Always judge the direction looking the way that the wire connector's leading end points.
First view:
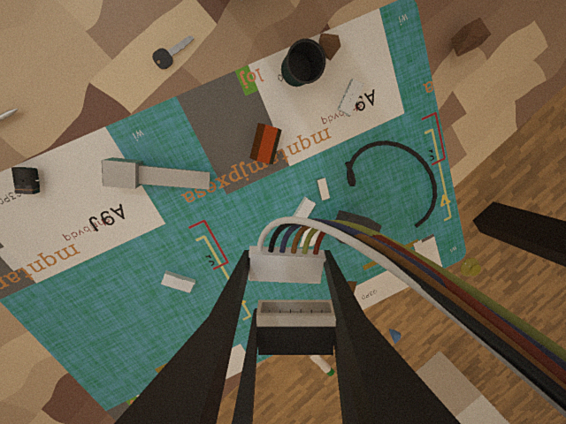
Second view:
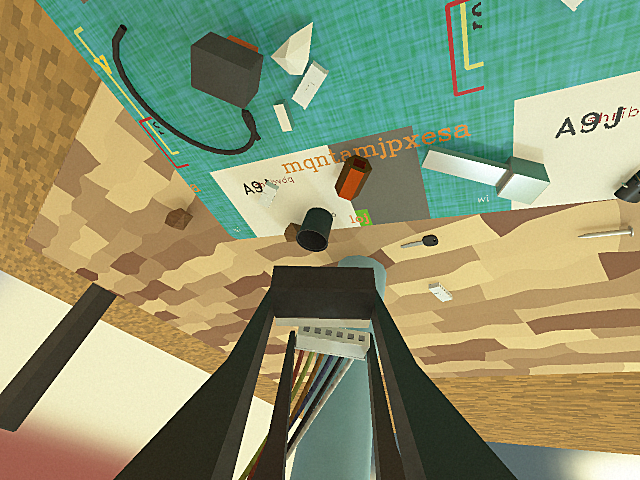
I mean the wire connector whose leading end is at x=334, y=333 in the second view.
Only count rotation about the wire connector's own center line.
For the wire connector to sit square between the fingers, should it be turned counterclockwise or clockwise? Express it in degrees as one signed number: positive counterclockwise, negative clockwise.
-6

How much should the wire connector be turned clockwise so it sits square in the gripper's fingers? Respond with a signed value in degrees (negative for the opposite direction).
+6
